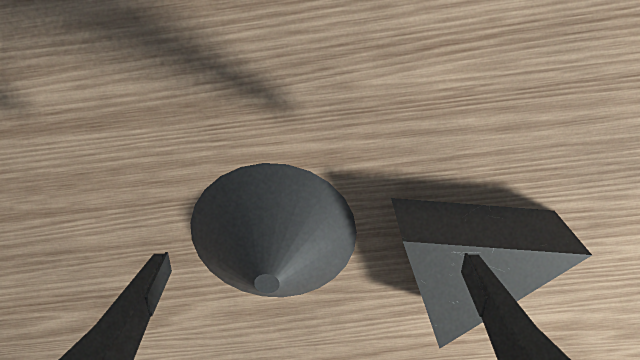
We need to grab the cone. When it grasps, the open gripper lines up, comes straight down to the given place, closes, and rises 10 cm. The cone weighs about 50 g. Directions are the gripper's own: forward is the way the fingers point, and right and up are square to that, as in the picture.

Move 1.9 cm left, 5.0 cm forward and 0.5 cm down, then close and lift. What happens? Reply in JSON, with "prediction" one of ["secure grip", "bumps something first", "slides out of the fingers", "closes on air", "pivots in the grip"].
{"prediction": "slides out of the fingers"}

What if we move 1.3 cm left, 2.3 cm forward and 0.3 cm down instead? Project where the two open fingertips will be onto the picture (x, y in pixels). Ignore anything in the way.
(153, 226) and (406, 227)

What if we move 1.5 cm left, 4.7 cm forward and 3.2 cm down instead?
(178, 248) and (385, 248)
